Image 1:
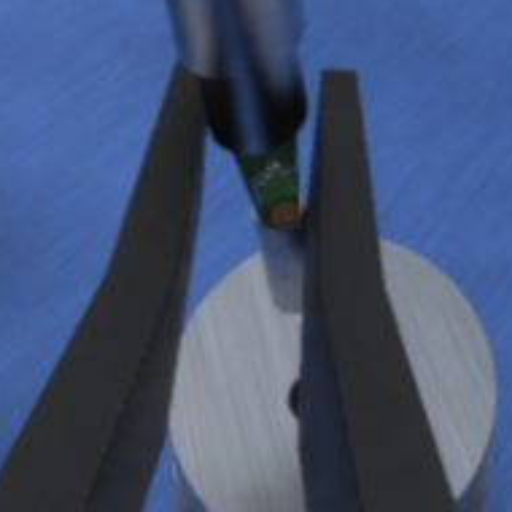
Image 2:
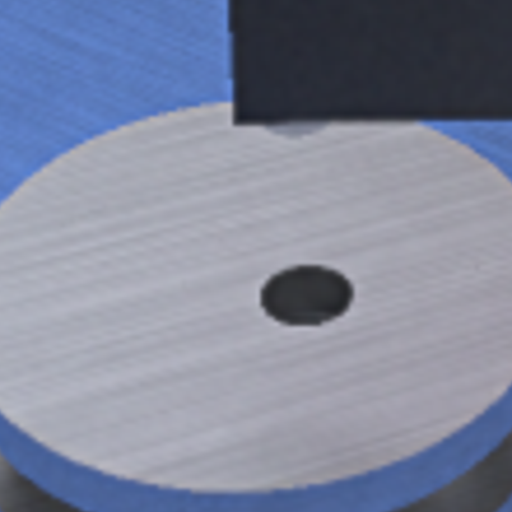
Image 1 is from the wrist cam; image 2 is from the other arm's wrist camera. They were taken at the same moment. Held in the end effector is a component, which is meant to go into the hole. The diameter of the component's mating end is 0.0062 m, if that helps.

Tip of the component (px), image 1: (295, 291)
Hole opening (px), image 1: (313, 397)
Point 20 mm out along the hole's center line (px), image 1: (312, 284)
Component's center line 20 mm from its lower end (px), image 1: (269, 167)
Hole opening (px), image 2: (306, 295)
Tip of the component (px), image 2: (295, 105)
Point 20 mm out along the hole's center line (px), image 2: (299, 68)
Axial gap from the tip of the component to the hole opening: 18.4 mm
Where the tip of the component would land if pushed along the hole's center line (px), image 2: (302, 314)
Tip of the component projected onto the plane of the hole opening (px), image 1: (297, 395)

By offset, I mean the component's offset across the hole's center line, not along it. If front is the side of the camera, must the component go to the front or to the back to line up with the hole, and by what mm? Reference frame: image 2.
To the back, 2.1 mm.

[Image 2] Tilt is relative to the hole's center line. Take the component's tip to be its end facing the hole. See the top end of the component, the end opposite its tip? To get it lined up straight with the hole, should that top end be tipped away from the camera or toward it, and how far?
Away from the camera, 7.8 degrees.

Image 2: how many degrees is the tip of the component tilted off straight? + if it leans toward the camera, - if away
-7.8°
